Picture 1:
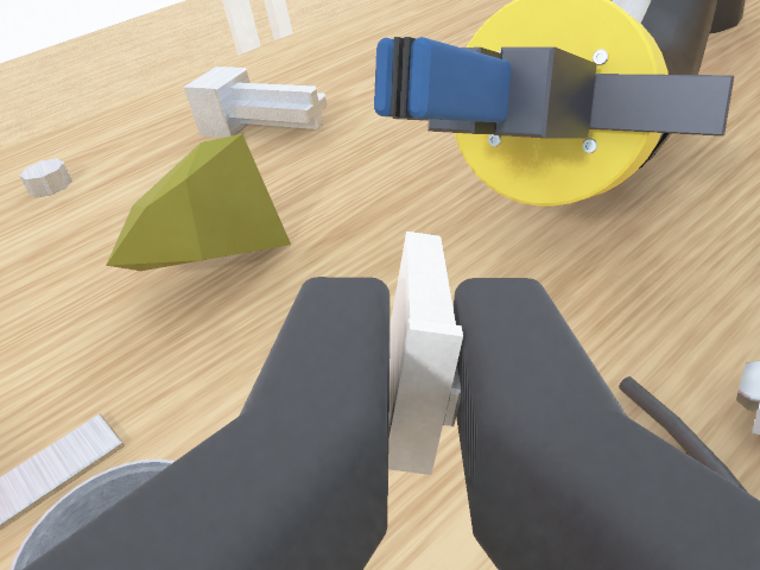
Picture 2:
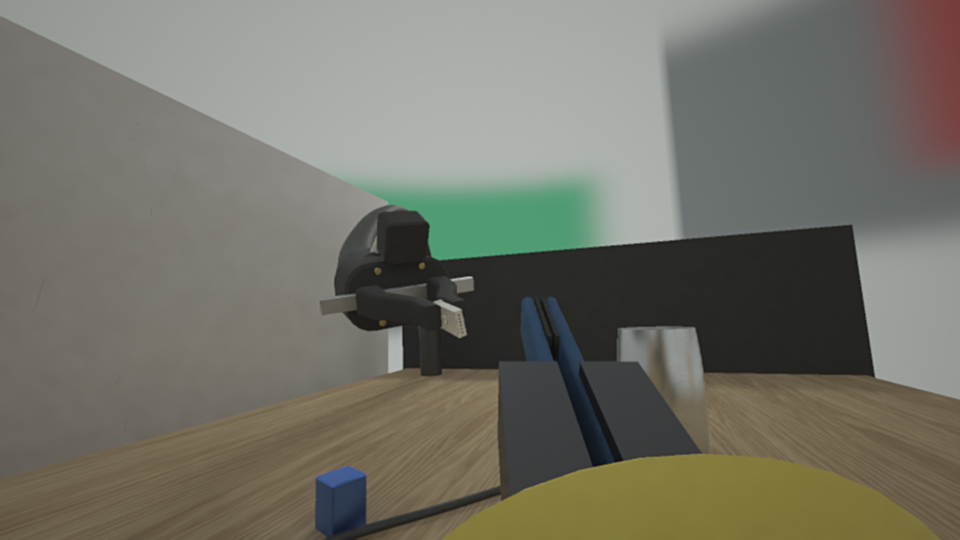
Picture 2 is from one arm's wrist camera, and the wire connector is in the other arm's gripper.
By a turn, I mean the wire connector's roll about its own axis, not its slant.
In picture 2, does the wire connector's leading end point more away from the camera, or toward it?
toward

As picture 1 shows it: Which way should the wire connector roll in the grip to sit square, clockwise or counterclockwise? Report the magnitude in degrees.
counterclockwise, 9°
